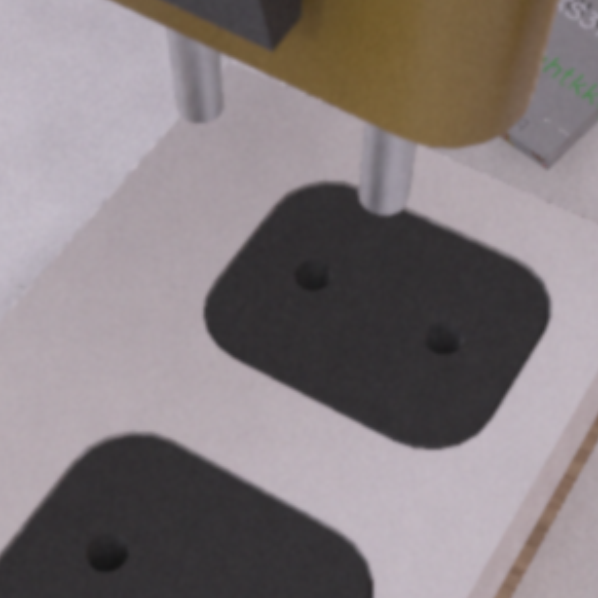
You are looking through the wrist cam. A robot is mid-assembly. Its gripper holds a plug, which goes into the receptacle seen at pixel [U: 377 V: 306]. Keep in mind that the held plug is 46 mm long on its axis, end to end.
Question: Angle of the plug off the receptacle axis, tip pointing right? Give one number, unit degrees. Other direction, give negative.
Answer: -0.9
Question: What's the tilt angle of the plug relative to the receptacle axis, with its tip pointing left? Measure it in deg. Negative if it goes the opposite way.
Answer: 0.9
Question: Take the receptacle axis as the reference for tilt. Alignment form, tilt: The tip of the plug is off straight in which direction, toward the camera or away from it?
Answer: The tip is off straight by 3.2° away from the camera.
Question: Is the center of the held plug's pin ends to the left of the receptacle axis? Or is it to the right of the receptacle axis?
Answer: left
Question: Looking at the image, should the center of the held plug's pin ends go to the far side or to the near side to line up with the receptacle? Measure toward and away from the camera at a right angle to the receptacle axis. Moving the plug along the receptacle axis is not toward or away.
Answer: far side
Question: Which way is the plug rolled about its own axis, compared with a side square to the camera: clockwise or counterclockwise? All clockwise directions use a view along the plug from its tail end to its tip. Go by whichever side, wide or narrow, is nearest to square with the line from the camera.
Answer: clockwise
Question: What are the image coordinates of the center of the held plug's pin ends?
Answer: (290, 152)
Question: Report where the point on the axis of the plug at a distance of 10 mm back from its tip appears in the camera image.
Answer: (290, 70)
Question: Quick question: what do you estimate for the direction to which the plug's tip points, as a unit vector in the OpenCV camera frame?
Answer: [0.00, 0.41, 0.91]
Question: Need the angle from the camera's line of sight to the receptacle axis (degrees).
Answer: 35.6
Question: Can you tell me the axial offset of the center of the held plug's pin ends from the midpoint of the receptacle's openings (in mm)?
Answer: 42.7
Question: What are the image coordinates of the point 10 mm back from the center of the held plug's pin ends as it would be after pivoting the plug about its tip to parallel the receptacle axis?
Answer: (288, 65)
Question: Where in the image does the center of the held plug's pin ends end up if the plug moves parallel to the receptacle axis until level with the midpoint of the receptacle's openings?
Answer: (296, 400)
